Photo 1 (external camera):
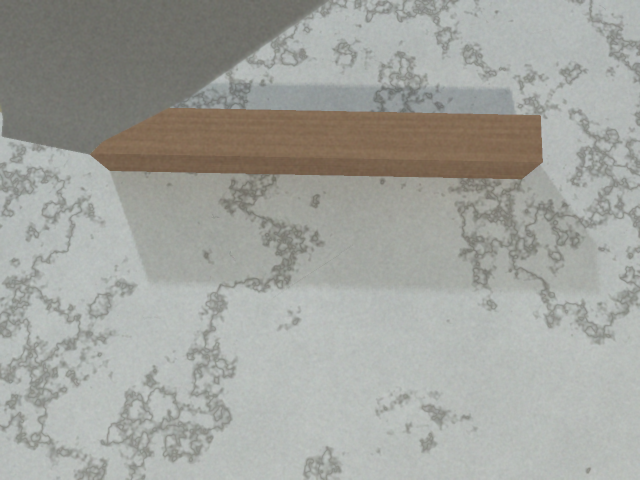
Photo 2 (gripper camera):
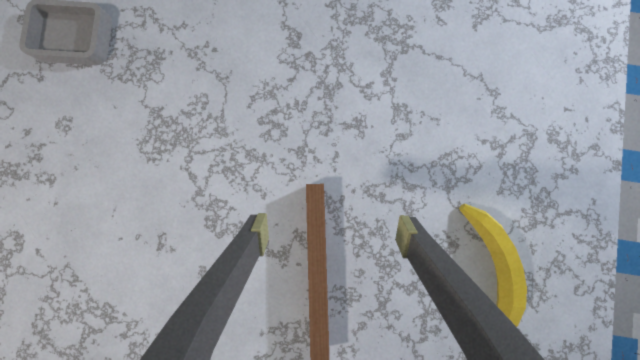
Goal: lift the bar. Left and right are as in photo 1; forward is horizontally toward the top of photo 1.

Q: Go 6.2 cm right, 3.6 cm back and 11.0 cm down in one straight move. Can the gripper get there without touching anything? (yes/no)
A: yes
